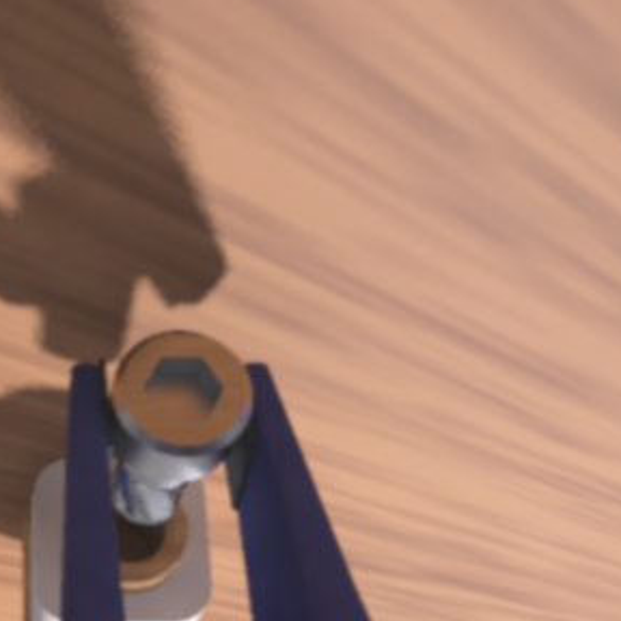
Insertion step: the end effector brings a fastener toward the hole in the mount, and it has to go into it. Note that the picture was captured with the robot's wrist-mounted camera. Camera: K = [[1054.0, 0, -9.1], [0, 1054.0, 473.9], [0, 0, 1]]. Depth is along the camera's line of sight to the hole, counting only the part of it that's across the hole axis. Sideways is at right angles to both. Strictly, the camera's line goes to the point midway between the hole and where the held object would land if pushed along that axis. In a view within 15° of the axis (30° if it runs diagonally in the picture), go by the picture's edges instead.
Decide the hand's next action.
It's lined up and straight, so slide it straight in.

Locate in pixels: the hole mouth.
(132, 527)

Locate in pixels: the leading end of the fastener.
(145, 491)

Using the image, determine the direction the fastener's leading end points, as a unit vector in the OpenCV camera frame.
[0.01, 0.35, 0.94]

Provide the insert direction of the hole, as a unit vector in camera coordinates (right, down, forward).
[0.01, 0.35, 0.94]

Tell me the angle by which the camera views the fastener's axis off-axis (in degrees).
21 degrees

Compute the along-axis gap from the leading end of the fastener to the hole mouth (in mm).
20 mm

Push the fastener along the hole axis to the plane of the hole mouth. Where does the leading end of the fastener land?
(131, 527)
